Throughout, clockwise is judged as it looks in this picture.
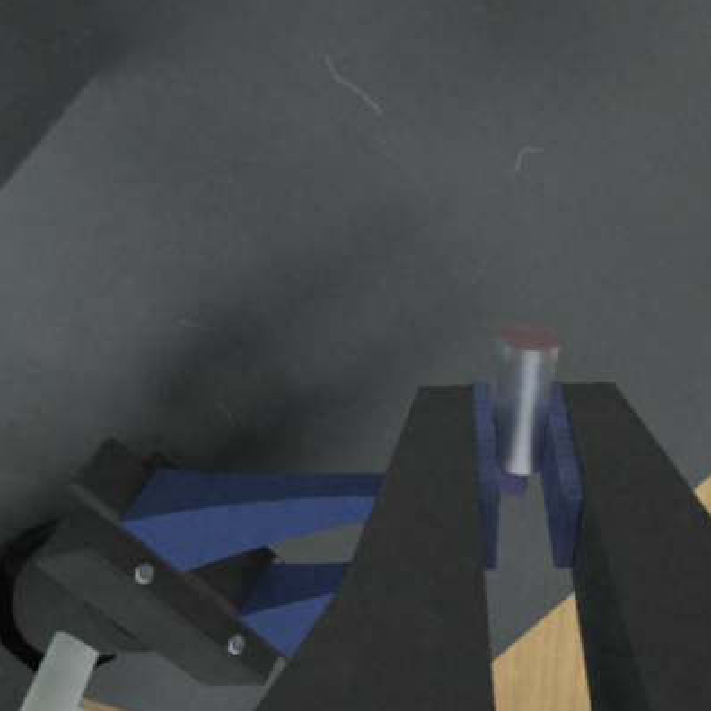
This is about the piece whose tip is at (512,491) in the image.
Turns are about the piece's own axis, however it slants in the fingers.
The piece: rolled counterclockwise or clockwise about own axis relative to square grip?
clockwise
